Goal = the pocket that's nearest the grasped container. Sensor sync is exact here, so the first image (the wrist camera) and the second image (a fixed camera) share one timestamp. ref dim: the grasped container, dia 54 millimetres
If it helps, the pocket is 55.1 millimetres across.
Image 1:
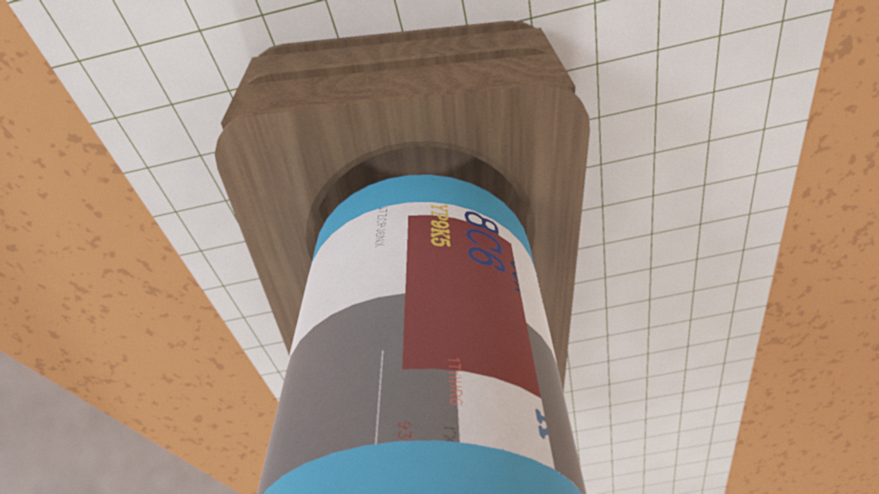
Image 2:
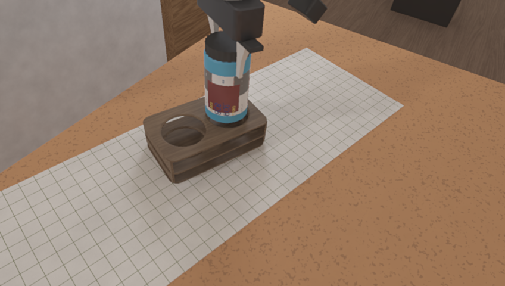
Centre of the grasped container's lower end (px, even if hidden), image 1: (423, 261)
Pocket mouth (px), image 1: (422, 242)
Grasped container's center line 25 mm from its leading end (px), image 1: (423, 334)
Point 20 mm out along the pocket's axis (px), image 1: (425, 296)
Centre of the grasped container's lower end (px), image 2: (226, 110)
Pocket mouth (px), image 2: (227, 112)
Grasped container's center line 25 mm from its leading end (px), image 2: (226, 94)
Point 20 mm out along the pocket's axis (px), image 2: (228, 101)
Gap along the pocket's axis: 4.9 mm
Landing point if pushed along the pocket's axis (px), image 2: (226, 113)
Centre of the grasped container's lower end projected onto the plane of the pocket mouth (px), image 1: (422, 249)
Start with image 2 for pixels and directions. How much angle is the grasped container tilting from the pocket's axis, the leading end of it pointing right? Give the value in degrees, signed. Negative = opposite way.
0
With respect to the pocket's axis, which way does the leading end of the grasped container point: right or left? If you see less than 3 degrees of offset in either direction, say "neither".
neither
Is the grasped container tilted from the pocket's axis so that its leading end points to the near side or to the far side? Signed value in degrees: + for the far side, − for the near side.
-3
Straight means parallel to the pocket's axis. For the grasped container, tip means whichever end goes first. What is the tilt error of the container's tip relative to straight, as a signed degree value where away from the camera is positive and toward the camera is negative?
-3°
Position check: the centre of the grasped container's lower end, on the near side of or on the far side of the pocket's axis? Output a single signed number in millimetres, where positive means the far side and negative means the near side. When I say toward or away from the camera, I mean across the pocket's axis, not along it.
-1.2
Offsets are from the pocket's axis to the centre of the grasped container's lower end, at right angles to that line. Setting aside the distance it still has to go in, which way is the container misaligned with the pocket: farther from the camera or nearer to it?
Nearer
